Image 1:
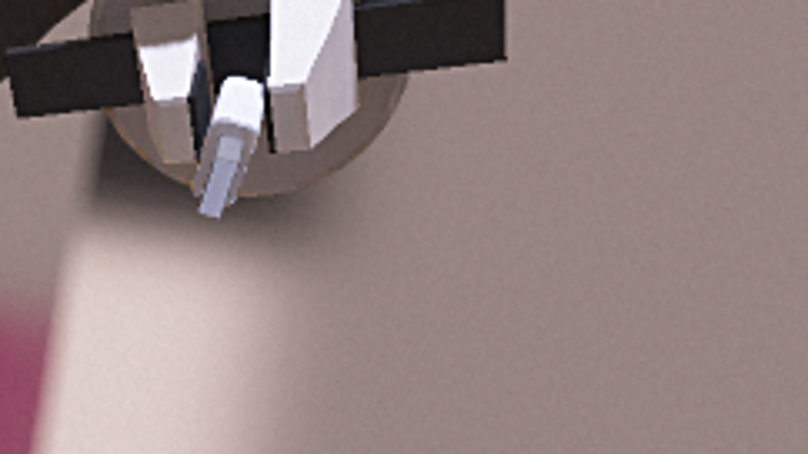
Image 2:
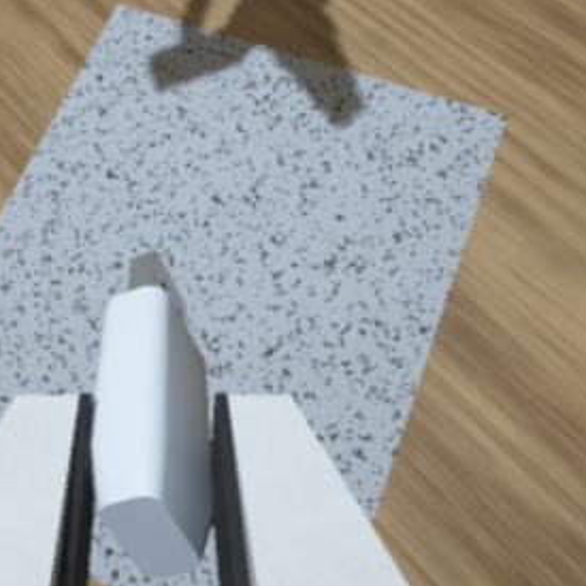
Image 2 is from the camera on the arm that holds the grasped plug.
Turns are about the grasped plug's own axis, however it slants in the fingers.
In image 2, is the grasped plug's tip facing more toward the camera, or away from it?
away
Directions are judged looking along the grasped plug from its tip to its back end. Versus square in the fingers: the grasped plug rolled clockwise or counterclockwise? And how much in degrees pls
24° clockwise
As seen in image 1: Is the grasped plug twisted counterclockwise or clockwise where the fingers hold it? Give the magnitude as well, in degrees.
24° clockwise
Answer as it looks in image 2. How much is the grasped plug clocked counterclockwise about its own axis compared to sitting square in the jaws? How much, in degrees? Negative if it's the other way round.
24
